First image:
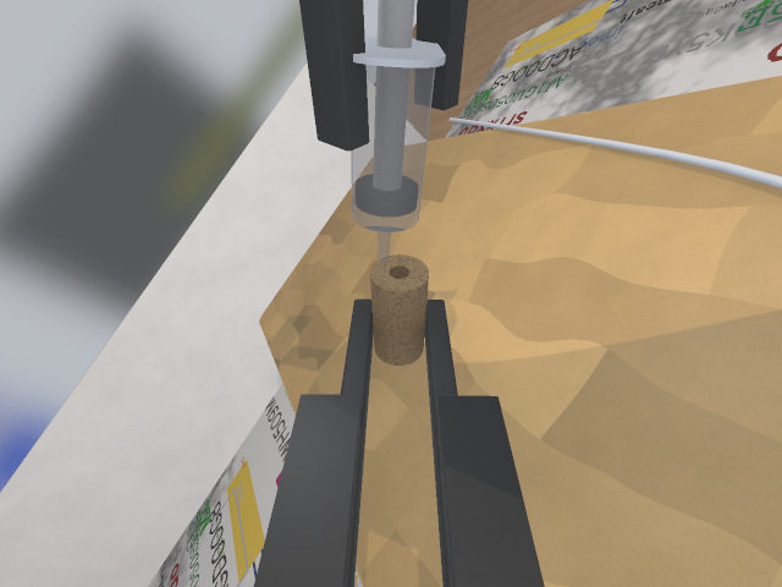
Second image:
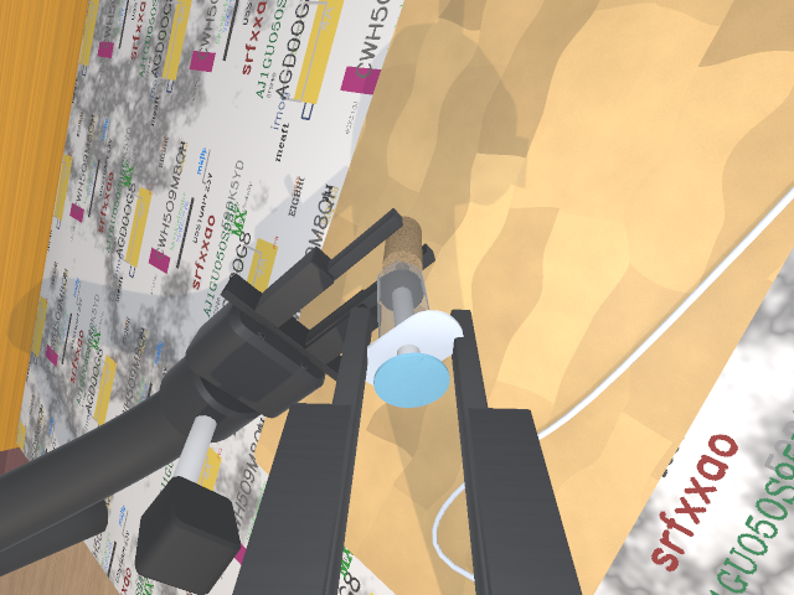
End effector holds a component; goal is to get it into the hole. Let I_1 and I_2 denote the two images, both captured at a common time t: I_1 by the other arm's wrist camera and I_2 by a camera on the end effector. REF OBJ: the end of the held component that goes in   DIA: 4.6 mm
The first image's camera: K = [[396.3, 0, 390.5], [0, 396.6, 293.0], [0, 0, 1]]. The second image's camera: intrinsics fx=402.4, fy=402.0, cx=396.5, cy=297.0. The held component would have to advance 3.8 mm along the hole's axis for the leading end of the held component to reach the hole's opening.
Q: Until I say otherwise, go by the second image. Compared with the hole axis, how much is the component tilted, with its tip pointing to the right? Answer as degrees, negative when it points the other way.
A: -5
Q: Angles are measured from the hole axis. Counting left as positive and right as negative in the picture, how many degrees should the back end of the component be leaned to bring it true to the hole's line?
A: 5°
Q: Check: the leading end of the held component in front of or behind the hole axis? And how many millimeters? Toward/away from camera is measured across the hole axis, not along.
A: 5.7 mm in front
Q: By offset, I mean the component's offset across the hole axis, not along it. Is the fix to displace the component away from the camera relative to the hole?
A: Yes
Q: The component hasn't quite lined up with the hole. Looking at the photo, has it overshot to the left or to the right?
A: It has overshot to the left.
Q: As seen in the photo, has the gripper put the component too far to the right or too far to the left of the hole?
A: It has put it too far to the left.
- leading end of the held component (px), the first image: (383, 259)
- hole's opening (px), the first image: (399, 272)
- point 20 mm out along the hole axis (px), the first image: (399, 224)
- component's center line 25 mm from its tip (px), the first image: (386, 194)
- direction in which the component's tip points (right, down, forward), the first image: [-0.05, 0.79, 0.61]
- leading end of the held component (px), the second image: (398, 262)
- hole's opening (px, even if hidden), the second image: (402, 268)
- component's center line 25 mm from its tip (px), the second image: (401, 291)
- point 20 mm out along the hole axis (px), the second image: (401, 290)
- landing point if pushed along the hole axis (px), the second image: (398, 258)
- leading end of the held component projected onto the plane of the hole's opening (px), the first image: (383, 268)
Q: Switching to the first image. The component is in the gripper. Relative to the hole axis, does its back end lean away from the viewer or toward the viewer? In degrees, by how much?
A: 4° away
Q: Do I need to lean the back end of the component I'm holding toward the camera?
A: Yes.
